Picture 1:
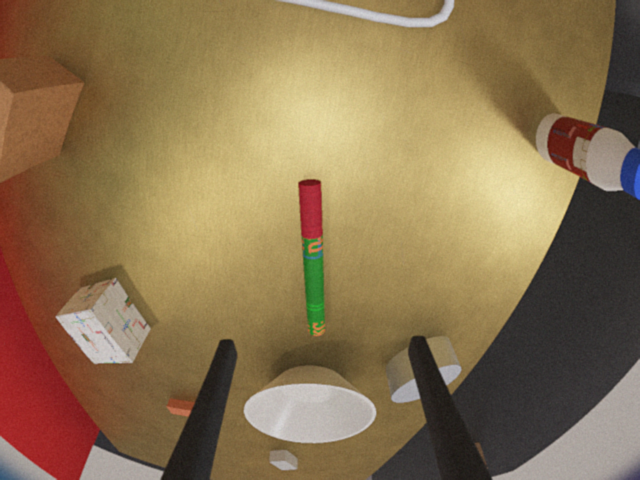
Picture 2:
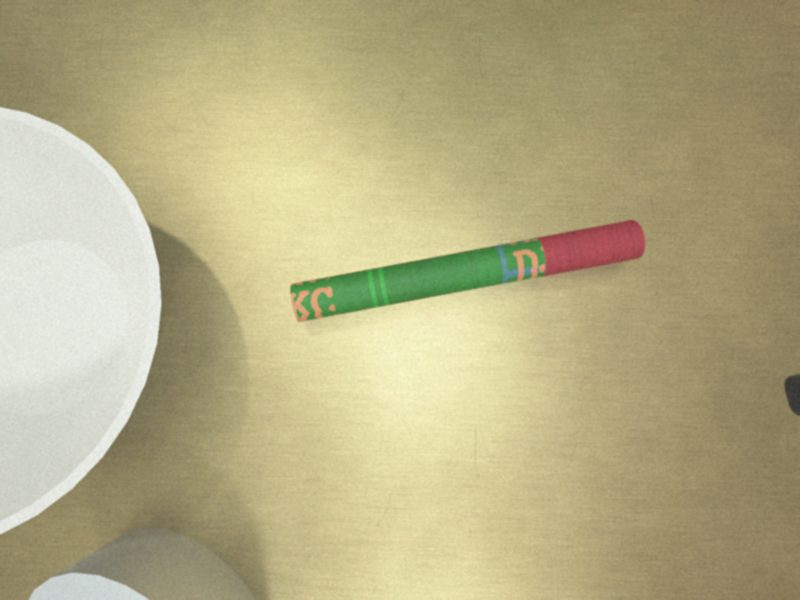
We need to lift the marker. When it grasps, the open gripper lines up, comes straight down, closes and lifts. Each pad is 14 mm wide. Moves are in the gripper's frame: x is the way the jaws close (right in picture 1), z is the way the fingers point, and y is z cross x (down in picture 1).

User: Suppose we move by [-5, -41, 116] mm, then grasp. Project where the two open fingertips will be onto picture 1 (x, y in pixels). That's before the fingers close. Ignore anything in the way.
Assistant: [257, 179] and [366, 176]

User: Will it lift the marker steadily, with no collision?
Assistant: Yes

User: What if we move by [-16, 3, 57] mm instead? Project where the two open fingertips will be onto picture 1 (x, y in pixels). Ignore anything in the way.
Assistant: [231, 278] and [358, 277]

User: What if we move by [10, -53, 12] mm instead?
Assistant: [243, 226] and [445, 223]

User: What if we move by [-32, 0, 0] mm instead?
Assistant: [173, 342] and [338, 348]

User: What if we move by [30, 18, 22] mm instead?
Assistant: [306, 340] and [445, 332]

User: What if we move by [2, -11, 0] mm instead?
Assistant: [234, 330] and [417, 326]

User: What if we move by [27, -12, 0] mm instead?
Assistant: [294, 330] and [470, 320]

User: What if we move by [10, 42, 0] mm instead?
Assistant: [269, 397] and [411, 392]

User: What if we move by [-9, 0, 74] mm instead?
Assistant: [247, 259] and [367, 257]
